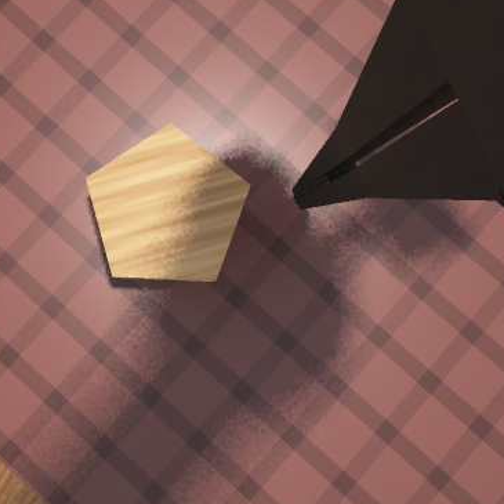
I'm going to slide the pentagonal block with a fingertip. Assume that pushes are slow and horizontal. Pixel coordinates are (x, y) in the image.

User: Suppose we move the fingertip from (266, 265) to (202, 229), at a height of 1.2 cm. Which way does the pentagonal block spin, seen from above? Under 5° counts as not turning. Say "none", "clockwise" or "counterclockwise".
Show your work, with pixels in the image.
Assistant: In the image, it goes mostly left.
The center of mass is at (166, 212).
The push's line passes through the center of mass.
Pushing left, through the center of mass, slides it with almost no turn.
Answer: none
